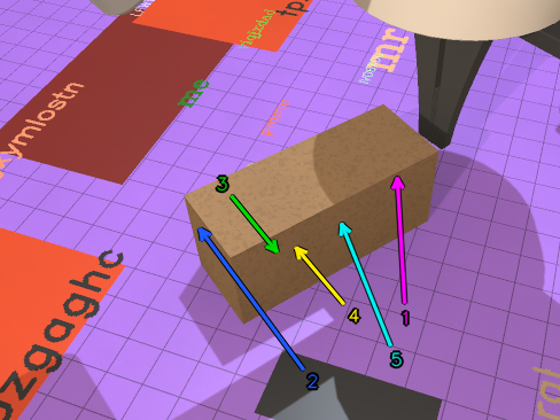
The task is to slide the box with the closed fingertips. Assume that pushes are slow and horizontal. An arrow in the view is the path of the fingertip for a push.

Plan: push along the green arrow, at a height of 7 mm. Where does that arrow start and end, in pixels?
From [231, 196] to [276, 251]

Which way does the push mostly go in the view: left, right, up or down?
down

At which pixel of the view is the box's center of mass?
[316, 209]

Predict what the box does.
It slides, and turns counterclockwise by about 30° (seen from above).
